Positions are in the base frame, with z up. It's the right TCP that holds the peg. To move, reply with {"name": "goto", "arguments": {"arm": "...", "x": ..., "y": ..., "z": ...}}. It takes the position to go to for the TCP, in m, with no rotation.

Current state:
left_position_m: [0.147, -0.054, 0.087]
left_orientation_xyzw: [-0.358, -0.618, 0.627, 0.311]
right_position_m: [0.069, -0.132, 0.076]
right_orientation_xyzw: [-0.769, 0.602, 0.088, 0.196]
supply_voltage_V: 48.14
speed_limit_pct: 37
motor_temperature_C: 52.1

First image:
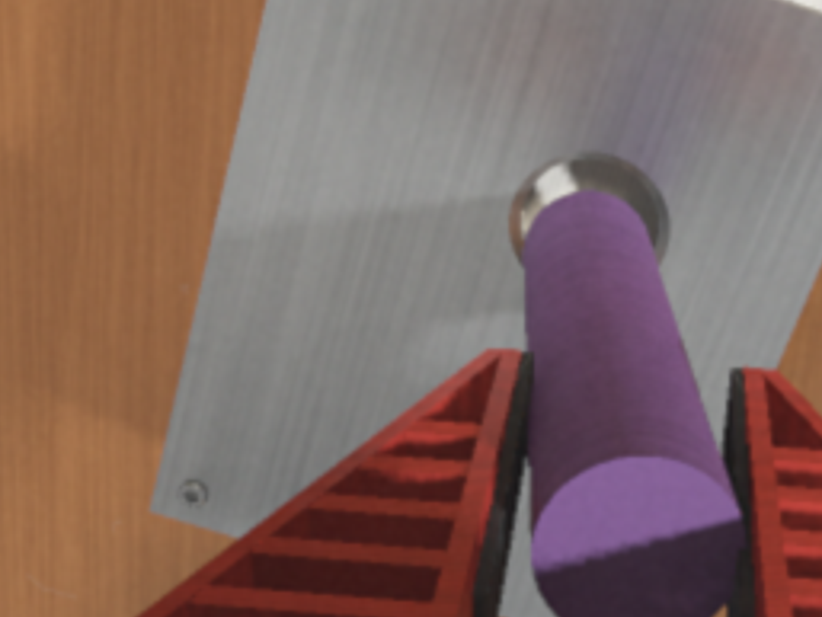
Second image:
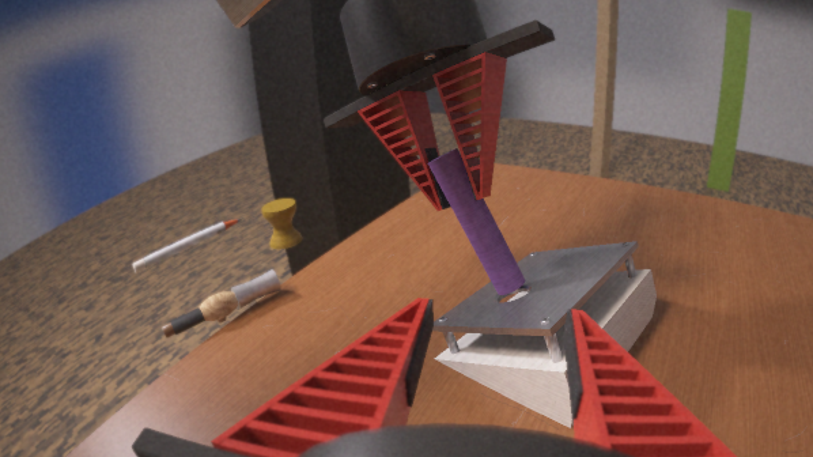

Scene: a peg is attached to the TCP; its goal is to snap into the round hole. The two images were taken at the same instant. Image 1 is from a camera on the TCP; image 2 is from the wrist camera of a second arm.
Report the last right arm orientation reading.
[-0.769, 0.602, 0.088, 0.196]
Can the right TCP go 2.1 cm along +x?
{"name": "goto", "arguments": {"arm": "right", "x": 0.090, "y": -0.132, "z": 0.076}}
